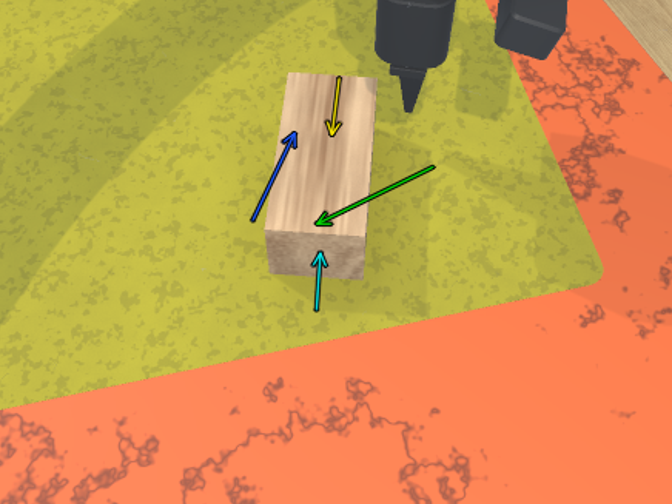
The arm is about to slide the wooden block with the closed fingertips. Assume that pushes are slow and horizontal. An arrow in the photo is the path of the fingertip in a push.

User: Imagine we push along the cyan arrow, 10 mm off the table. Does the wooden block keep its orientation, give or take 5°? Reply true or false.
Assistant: true
